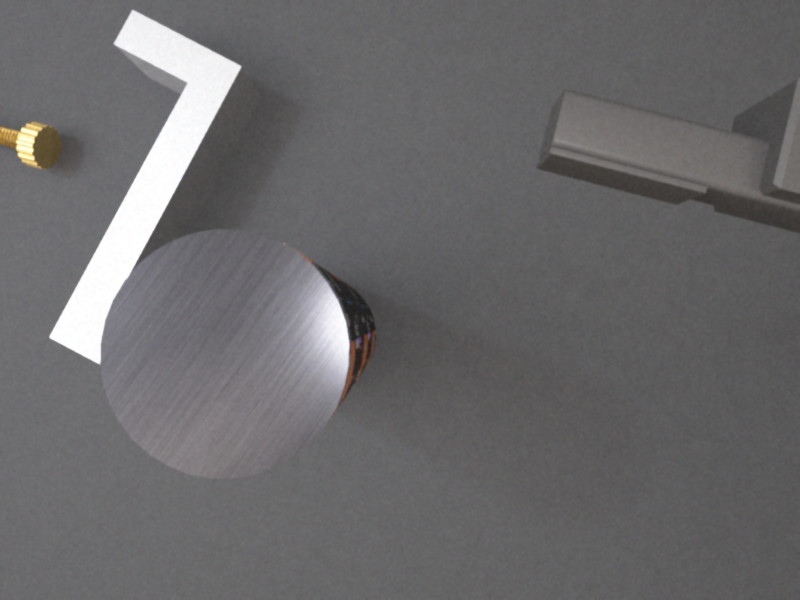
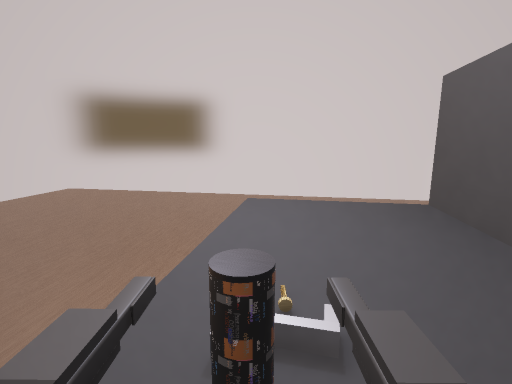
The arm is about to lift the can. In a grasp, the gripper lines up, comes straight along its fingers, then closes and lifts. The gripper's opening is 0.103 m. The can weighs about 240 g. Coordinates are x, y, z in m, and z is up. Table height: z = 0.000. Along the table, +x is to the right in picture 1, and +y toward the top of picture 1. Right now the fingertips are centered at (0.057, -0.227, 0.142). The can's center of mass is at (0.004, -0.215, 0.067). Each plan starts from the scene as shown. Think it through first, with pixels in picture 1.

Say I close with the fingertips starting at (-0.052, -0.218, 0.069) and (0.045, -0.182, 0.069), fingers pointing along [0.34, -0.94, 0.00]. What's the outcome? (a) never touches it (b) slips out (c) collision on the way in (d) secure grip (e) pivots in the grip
Open fingertips: (119, 346) and (411, 240)
Their height above the table: 0.069 m
Way in: clear.
The fingers overlap it by 0.009 m from their tips.
They meet a corner or a slope.
That's too steep for friction to hold.
Answer: b

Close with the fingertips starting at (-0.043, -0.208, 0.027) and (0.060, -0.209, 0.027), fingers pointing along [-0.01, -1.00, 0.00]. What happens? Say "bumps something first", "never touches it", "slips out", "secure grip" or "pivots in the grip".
Open fingertips: (193, 317) and (445, 319)
Their height above the table: 0.027 m
Way in: a finger hits the Z-shaped steel piece at (171, 37).
Answer: bumps something first

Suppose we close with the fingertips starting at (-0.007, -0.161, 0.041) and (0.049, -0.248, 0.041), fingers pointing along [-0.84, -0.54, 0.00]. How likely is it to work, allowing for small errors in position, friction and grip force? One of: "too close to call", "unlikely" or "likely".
Open fingertips: (275, 195) and (418, 422)
Their height above the table: 0.041 m
Way in: clear.
The fingers overlap it by 0.006 m from their tips.
They meet a corner or a slope.
That's too steep for friction to hold.
Answer: unlikely

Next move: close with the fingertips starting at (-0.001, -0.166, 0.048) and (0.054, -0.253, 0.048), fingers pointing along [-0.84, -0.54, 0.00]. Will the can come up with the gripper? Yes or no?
Open fingertips: (285, 205) and (434, 441)
Their height above the table: 0.048 m
Way in: clear.
The fingers overlap it by 0.005 m from their tips.
They only catch its edge, so the first finger pushes it aside.
Answer: No

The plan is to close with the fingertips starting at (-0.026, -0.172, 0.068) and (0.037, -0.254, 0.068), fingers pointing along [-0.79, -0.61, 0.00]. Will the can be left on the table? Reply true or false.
Open fingertips: (199, 210) and (386, 456)
Their height above the table: 0.068 m
Way in: clear.
The fingers overlap it by 0.024 m from their tips.
Width at the pads: 0.051 m
Once gripped, the pads press on it about 5° from head-on.
Weight: about 240 g
Center of mass: (288, 340)
The pads can hold that.
Answer: false
